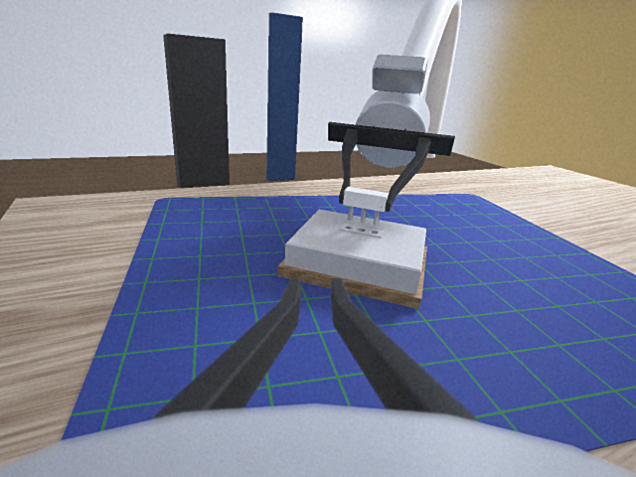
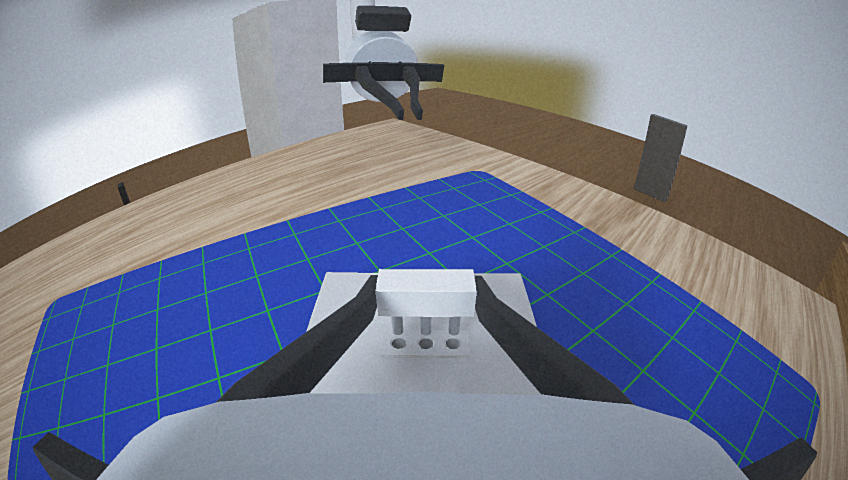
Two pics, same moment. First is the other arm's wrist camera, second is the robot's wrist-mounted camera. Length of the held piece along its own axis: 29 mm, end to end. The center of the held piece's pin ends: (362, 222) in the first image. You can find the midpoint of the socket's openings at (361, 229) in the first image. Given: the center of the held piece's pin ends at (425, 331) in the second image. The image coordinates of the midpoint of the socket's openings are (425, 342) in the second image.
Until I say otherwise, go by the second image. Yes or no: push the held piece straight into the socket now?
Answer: Yes. It's lined up and straight, so slide it straight in.
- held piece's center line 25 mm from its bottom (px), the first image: (366, 195)
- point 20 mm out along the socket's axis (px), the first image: (364, 209)
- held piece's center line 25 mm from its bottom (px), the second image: (426, 287)
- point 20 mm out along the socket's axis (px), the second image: (426, 310)
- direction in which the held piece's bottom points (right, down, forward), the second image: [0.00, 0.84, 0.55]
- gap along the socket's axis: 7.5 mm
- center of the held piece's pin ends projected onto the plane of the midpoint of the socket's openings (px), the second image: (425, 342)
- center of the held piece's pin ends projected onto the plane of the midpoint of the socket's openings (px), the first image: (361, 229)
